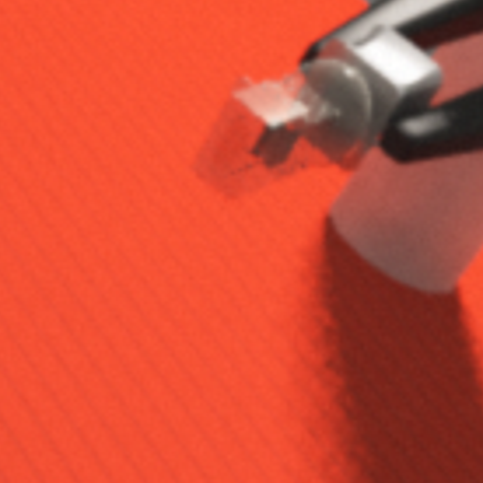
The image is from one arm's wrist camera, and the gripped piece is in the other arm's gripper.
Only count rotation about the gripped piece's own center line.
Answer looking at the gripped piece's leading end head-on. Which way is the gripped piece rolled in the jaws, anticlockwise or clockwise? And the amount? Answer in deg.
4 degrees anticlockwise
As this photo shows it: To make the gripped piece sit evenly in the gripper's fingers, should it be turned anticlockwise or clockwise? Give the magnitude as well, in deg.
4 degrees clockwise
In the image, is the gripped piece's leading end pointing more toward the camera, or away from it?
Toward
